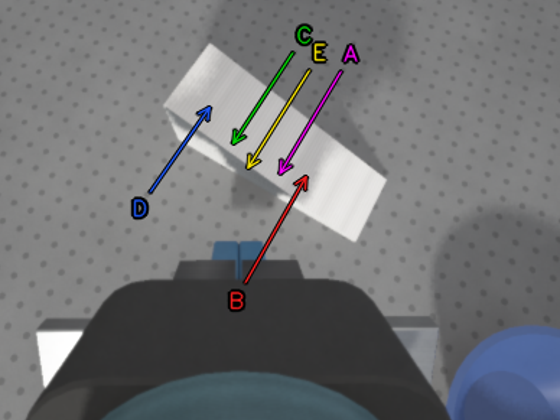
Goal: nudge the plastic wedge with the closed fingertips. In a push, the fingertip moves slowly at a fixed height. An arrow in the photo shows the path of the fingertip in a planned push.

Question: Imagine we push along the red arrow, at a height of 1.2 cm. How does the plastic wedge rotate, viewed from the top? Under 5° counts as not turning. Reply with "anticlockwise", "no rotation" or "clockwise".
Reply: anticlockwise
